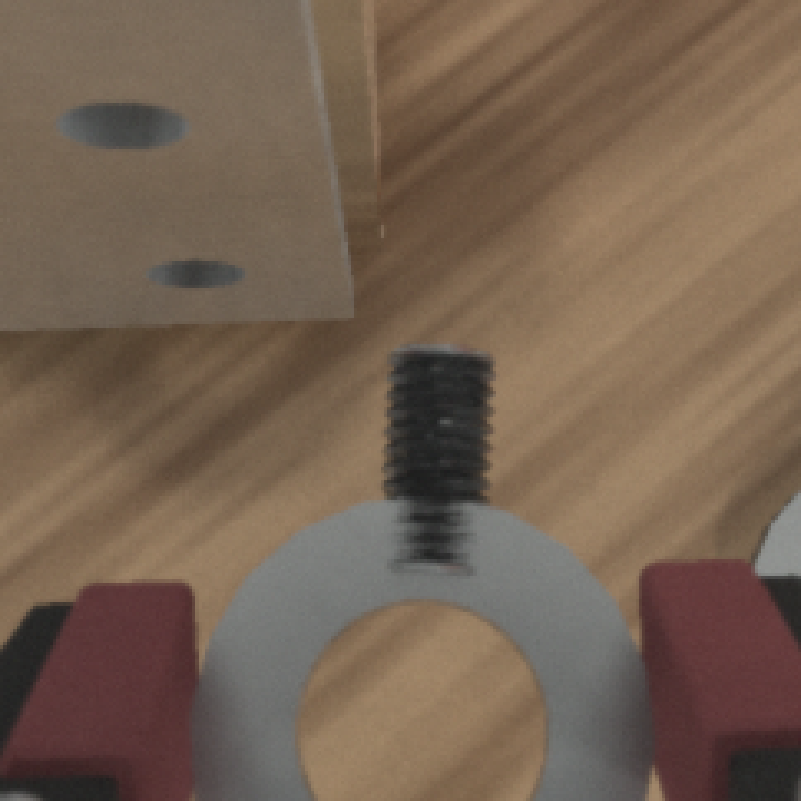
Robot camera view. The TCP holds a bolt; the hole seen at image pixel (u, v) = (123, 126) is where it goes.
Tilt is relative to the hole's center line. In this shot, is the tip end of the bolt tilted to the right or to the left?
It's tilted to the right.
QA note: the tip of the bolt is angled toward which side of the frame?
Right
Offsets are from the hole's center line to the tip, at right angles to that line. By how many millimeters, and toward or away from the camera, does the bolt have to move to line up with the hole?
10 mm toward the camera.
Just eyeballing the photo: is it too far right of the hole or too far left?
It's too far right.
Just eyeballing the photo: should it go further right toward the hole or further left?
It should go further left.
